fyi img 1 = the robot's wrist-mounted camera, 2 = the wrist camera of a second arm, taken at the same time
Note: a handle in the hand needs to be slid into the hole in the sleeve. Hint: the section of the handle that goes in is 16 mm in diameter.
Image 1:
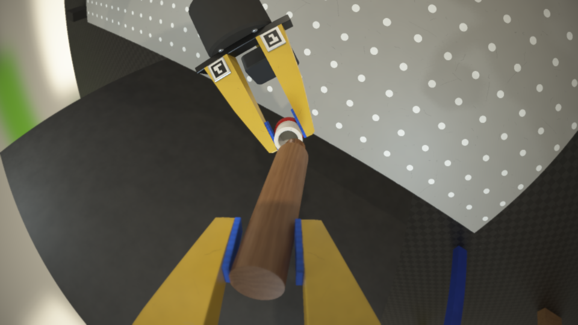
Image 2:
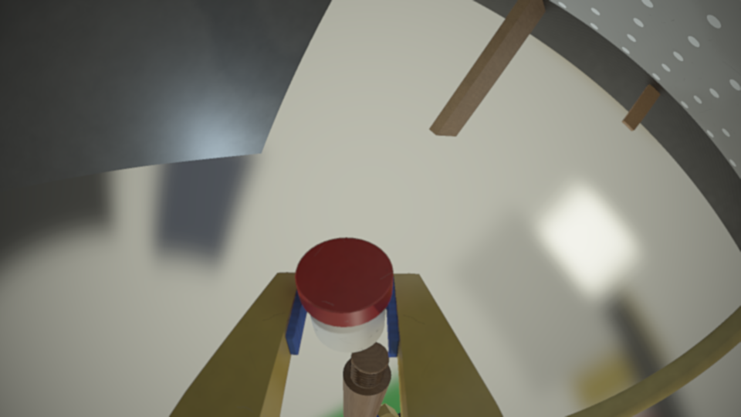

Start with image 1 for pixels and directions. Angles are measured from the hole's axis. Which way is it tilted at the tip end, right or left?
right

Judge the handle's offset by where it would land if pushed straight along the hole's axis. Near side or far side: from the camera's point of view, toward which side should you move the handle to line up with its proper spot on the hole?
Far side

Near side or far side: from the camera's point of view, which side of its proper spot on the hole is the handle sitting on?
Near side

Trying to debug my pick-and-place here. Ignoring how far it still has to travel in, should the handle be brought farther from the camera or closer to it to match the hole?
Farther

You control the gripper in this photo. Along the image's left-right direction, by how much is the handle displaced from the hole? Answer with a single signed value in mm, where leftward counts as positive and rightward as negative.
-5.7 mm

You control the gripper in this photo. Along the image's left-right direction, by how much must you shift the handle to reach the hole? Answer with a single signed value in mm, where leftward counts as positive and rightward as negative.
+5.7 mm

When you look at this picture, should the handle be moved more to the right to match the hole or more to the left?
left
